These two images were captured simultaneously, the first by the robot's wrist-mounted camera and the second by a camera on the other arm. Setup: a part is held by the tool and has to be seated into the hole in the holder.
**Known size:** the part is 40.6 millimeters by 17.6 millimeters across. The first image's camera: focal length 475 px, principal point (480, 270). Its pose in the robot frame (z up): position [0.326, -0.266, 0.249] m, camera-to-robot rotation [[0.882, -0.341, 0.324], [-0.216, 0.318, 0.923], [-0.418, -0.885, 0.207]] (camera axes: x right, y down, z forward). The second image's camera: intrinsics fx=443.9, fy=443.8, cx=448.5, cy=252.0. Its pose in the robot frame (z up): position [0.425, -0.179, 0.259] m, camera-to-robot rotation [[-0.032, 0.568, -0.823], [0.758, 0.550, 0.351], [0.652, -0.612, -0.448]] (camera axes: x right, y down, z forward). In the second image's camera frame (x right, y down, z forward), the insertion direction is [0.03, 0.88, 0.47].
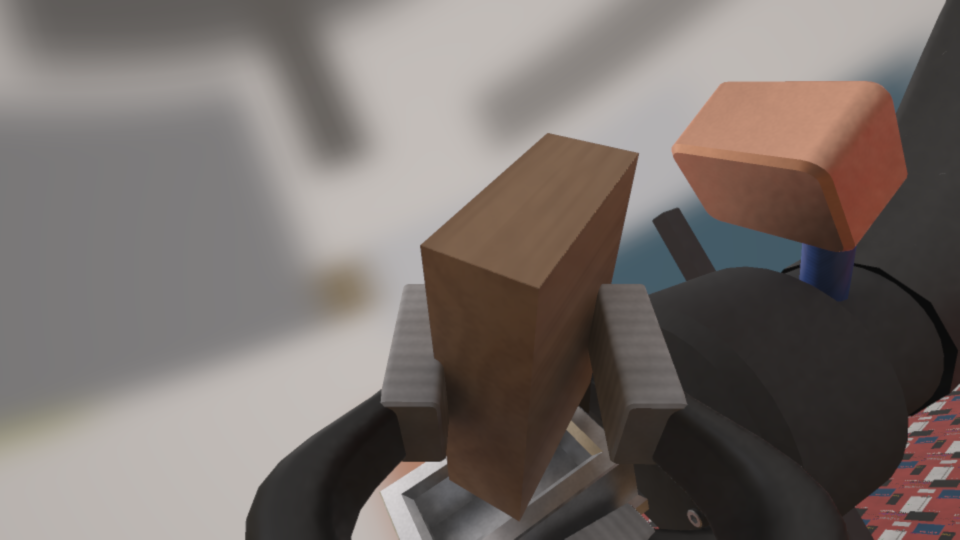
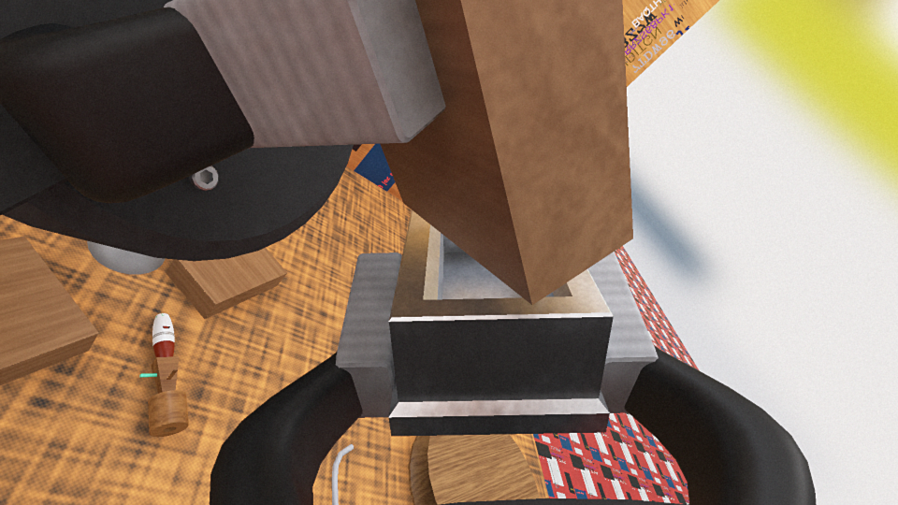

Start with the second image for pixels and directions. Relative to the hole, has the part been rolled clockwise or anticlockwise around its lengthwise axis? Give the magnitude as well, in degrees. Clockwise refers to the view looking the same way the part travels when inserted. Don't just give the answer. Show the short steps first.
Across its leading end, its midline runs from (453, 243) to (538, 194)
Matched to the hole, that would run from (447, 230) to (550, 205)
So it's rolled about 29° anticlockwise
So: 29° anticlockwise

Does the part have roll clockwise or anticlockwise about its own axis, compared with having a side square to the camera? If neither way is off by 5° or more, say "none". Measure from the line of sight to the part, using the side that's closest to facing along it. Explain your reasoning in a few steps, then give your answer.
Across its leading end, its midline runs from (453, 243) to (538, 194)
Square to the camera, that would run from (447, 231) to (549, 204)
So it's rolled about 27° anticlockwise
So: Anticlockwise

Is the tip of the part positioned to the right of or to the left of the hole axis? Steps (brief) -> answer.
Leading end at (497, 218), hole at (486, 232)
Gap along the axis ≈ 7.6 mm
Pushed straight in, it lands at (496, 257)
Its miss has a component of 10.3 px to the right
Scale that way ≈ 5.42 px/mm
Offset = 10.3 / 5.42 = 1.9 mm
So: Right

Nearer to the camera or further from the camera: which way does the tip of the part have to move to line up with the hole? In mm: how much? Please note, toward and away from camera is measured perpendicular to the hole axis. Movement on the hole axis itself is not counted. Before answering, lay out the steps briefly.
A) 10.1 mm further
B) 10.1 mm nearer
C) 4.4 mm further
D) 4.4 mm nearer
The second image: leading end at (497, 218), hole at (486, 232)
The first image: leading end at (525, 427), hole at (499, 473)
Let g be the gap along the axis, d the offset away from the second image's camera, and s the offset to the right in the second image
s ≈ 1.9 mm
In the second image it looks 2.4 mm out along the axis: 0.9 g + 0.43 d - 0.01 s = 2.4
In the first image it looks 9.8 mm across the axis (right is positive): -0.99 d - 0.13 s = 9.8
Solving: g = 7.5 mm, d = -10.1 mm
So: A

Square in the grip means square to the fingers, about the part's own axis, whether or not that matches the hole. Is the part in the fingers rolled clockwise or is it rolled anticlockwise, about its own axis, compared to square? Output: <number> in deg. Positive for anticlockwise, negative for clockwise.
-30

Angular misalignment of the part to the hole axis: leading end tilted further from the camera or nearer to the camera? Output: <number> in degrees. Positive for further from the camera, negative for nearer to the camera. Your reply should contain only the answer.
9

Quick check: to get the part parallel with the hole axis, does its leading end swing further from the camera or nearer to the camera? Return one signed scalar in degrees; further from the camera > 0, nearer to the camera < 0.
-9

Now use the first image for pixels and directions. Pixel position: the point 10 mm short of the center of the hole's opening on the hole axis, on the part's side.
(489, 447)

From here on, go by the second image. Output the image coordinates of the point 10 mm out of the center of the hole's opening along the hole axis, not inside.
(487, 183)

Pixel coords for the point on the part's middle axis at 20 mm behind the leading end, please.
(467, 102)

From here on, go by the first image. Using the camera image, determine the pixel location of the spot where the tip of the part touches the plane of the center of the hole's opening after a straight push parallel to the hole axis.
(531, 447)

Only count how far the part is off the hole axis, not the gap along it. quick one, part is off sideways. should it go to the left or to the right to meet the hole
to the left
